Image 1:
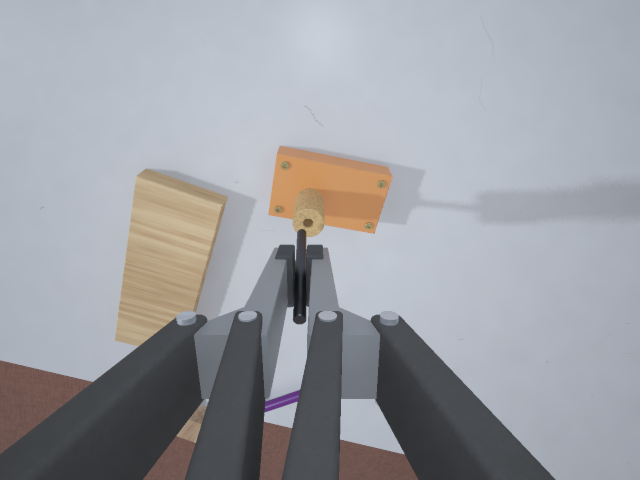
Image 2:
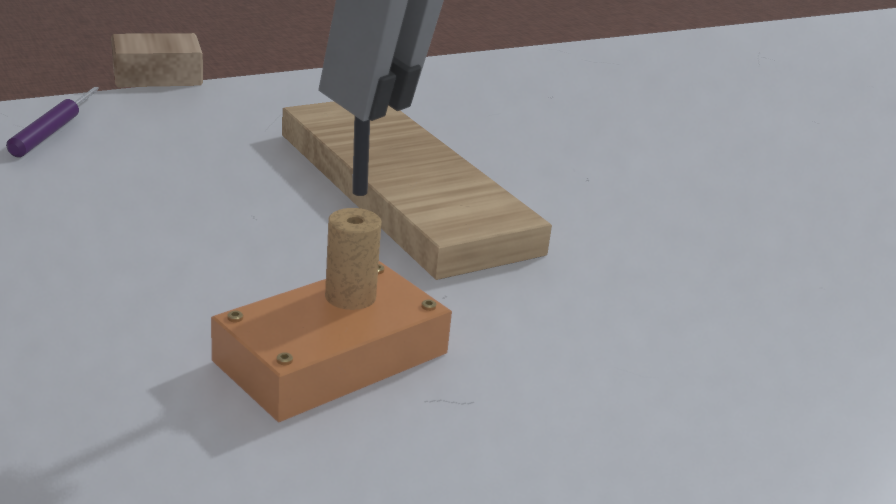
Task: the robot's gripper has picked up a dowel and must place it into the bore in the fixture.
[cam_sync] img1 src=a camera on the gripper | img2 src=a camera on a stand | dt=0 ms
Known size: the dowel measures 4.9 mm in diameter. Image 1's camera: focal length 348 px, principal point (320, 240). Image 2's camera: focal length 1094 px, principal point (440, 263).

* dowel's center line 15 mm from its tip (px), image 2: (361, 149)
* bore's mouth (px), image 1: (308, 223)
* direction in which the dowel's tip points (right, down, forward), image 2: [-0.07, 0.86, 0.51]
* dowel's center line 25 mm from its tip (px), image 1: (301, 260)

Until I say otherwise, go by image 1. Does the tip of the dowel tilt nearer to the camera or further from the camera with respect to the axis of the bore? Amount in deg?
0.0 degrees
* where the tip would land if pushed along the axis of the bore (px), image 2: (358, 214)
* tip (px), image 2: (359, 193)
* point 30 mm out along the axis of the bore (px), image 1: (306, 254)
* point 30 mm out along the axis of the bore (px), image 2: (360, 131)

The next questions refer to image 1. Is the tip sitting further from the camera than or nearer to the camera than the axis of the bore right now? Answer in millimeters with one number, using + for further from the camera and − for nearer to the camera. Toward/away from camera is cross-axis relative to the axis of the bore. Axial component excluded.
1.5

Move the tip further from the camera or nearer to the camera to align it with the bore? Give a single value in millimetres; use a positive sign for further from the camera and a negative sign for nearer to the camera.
-1.5
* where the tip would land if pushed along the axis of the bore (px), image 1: (302, 225)

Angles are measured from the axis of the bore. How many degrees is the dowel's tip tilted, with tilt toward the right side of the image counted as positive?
-1.9°

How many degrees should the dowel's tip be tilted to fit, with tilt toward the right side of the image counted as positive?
1.9°
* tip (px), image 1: (301, 232)
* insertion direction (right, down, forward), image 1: [0.00, -0.50, 0.86]
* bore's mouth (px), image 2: (355, 219)

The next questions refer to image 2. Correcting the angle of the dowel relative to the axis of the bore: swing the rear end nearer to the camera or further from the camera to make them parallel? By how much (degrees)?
1.3 degrees further

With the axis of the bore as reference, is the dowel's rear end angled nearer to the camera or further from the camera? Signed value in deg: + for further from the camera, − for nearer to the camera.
-1.3

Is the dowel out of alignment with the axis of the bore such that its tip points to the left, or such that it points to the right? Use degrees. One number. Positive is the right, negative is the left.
1.3

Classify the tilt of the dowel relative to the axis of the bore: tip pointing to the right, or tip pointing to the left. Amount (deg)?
1.3 degrees right
